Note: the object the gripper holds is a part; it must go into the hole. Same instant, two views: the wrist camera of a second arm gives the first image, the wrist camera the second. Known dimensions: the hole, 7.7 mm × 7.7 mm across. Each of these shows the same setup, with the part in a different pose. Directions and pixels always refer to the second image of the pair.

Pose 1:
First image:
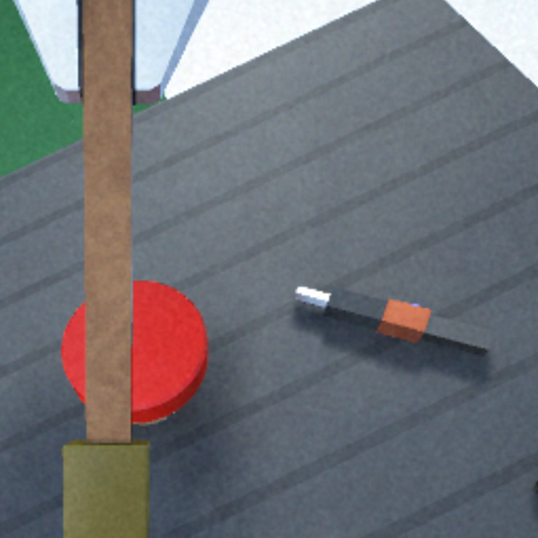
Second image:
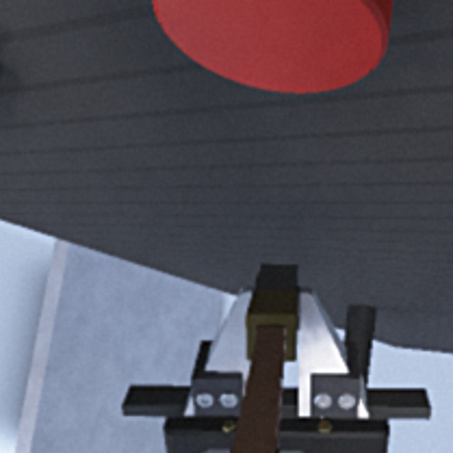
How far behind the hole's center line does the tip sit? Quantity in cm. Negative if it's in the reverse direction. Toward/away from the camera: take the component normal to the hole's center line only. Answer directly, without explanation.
0.0
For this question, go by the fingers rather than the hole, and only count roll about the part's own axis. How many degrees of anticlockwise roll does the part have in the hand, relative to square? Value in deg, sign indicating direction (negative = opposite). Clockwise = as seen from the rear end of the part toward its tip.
0
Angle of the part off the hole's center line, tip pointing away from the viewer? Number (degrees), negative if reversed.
0
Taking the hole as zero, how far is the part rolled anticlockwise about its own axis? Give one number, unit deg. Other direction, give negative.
0
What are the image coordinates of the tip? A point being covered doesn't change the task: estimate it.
(272, 338)
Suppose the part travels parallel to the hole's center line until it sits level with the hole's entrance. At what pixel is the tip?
(272, 338)
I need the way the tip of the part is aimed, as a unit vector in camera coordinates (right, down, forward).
[-0.01, -0.32, 0.95]
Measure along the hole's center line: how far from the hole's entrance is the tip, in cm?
0.0 cm

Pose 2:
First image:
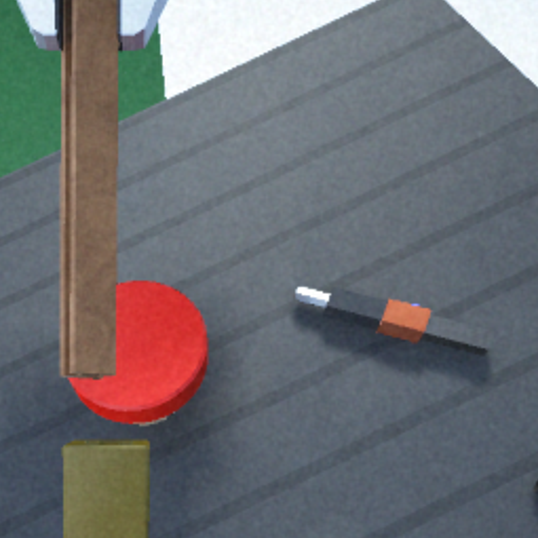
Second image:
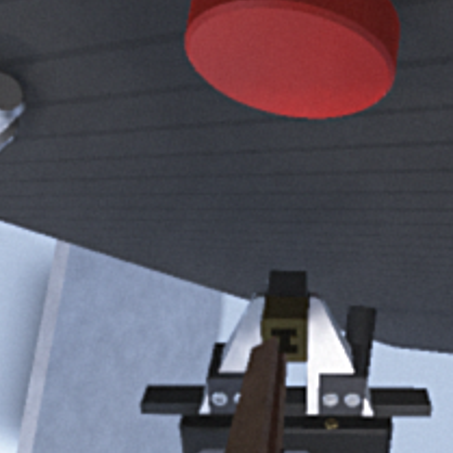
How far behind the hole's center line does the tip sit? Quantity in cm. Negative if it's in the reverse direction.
-0.1
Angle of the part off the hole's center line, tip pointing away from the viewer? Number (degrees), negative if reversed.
4
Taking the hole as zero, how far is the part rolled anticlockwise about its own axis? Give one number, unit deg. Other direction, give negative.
28
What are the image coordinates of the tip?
(269, 353)
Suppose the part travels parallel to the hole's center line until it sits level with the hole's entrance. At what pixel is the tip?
(271, 337)
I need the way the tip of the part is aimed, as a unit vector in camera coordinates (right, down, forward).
[-0.01, -0.25, 0.97]
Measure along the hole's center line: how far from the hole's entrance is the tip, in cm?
1.1 cm

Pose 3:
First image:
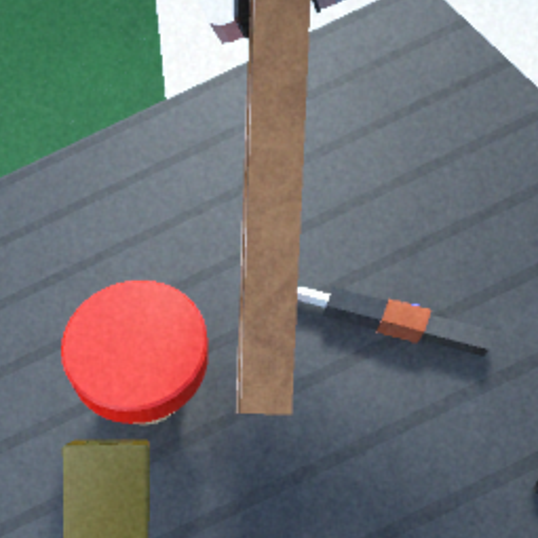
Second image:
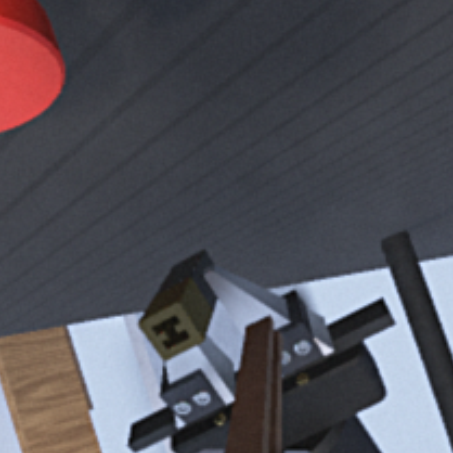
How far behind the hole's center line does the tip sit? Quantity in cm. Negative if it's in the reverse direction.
-1.0
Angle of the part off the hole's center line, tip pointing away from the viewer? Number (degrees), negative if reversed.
0
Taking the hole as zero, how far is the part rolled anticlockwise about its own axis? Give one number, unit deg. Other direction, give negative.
-3
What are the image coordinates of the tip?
(264, 331)
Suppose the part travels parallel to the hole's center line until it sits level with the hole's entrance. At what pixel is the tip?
(264, 323)
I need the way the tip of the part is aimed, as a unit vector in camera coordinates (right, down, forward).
[-0.04, -0.36, 0.93]
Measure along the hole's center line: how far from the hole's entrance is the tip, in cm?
0.5 cm
